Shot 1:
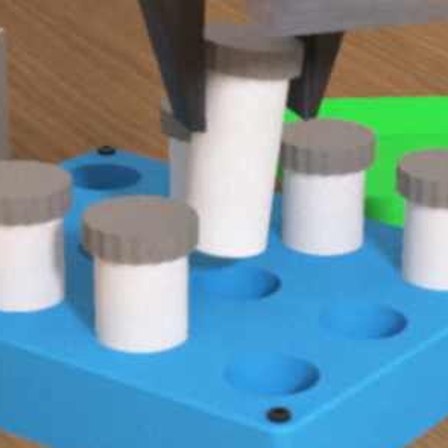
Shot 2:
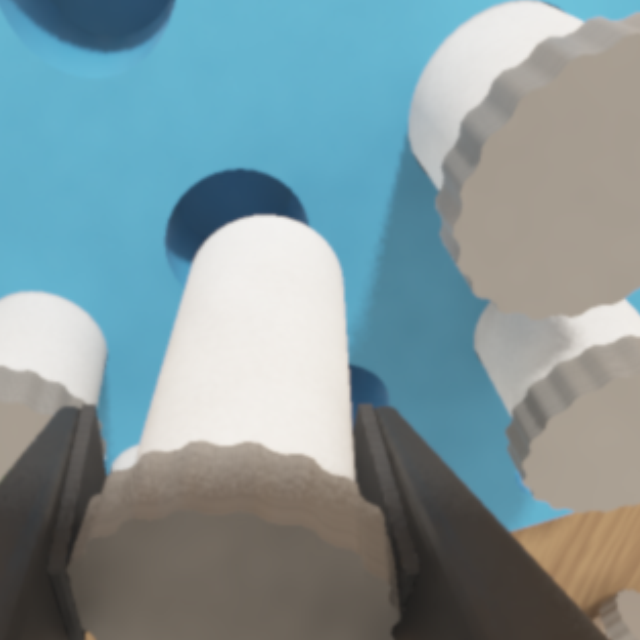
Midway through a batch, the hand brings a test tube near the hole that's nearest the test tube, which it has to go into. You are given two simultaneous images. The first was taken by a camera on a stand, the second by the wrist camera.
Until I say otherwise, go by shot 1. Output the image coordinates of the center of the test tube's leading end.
[222, 244]
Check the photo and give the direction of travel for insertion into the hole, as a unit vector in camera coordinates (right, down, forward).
[-0.06, 0.90, 0.43]
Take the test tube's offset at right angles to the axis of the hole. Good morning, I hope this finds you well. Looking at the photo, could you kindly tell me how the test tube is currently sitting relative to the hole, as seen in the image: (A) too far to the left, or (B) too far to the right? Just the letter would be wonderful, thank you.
A
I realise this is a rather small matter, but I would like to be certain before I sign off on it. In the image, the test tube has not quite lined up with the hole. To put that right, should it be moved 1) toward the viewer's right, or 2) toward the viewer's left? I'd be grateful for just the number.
1
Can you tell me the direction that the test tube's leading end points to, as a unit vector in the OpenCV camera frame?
[-0.17, 0.91, 0.37]
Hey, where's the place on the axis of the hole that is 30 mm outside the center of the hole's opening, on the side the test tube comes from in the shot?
[238, 176]
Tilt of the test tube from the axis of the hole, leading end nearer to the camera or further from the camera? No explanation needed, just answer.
Nearer
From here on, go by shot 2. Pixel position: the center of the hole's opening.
[237, 244]
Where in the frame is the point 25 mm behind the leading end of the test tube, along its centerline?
[252, 394]
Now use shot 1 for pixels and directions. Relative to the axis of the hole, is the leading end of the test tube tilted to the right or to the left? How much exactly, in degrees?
7 degrees left
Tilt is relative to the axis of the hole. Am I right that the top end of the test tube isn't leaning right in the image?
No
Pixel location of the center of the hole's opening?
[237, 283]
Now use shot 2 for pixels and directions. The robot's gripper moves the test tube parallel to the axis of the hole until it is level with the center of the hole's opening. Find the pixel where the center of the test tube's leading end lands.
[260, 254]
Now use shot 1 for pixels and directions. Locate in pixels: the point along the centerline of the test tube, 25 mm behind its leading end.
[234, 153]
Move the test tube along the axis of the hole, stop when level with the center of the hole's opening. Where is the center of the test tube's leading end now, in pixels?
[222, 283]
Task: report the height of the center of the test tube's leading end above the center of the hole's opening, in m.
0.0109
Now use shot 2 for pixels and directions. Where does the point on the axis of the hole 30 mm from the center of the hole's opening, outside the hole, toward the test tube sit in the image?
[246, 355]
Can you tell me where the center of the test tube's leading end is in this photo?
[264, 288]
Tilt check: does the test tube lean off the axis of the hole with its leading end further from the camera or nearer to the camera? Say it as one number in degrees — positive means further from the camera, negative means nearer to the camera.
+1
